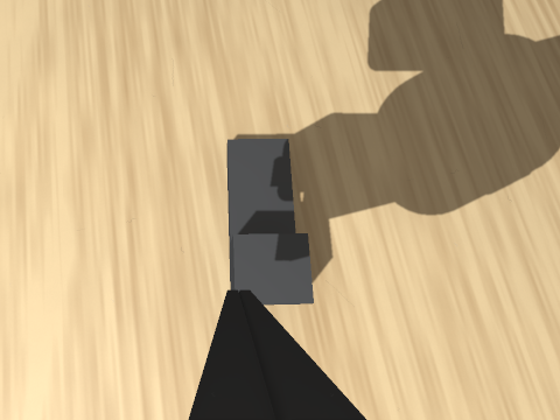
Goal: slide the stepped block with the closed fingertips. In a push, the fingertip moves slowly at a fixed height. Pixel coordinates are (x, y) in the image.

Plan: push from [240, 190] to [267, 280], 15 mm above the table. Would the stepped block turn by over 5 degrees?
Yes.
